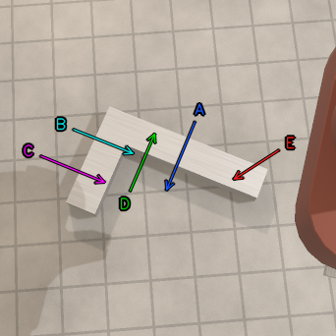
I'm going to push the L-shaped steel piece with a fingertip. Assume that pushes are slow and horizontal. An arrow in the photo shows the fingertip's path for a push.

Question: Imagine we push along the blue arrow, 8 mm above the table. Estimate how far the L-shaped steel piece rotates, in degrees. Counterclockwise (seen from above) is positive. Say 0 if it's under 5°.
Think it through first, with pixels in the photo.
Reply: The push goes from (194, 121) to (166, 189).
In the photo, it goes mostly down.
The center of mass is at (155, 160).
The push's line passes right of the center of mass.
Pushing down, right of the center of mass, turns it clockwise.
Answer: -31
